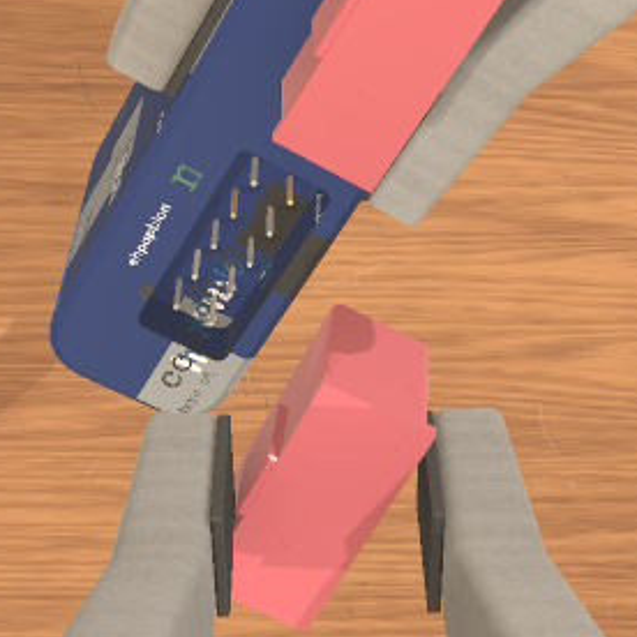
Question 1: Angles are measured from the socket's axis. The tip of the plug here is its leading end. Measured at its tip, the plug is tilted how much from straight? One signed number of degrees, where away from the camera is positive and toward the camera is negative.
+5°
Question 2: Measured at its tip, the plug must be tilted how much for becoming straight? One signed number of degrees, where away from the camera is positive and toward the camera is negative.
-5°
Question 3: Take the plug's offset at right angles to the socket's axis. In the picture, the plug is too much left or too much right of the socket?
Too much right
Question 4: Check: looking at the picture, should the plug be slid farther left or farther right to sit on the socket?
Farther left
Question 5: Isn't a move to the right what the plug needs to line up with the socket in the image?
No
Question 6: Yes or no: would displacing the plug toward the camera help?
Yes
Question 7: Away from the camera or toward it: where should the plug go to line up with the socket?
Toward it
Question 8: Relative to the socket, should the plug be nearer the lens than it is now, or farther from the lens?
Nearer
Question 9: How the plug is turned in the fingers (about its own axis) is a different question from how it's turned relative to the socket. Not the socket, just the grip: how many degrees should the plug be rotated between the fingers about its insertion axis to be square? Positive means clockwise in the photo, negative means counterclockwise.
-28°
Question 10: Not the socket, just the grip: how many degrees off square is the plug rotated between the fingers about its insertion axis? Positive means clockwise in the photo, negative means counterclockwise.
28°
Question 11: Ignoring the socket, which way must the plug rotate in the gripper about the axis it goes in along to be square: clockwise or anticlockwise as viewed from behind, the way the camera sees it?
anticlockwise
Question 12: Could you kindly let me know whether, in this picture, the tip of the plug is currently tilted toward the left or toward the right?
The tip is tilted toward the right.
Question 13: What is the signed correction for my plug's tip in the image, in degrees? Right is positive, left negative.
-5°
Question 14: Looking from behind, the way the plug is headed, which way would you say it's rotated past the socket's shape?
Counterclockwise.
